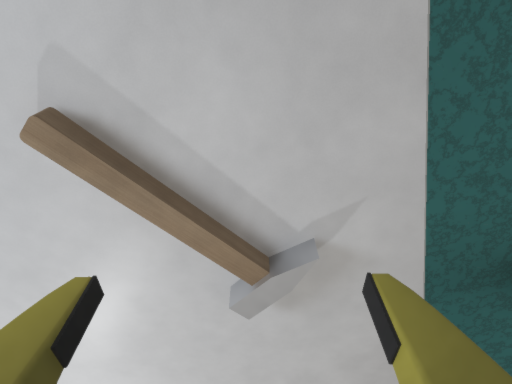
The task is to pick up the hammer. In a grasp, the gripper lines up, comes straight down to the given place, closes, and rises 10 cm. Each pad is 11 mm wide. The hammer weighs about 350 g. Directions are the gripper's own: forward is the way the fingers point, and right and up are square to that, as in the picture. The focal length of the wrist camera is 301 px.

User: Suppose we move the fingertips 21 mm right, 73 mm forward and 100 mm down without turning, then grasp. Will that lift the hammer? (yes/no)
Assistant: no

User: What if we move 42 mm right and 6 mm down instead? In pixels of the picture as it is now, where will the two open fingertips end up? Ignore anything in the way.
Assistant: (208, 294) and (464, 291)

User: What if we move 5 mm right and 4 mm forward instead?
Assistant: (117, 276) and (373, 273)

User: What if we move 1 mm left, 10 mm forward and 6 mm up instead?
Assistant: (104, 256) and (357, 253)

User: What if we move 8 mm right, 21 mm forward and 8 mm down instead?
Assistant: (141, 261) and (363, 259)
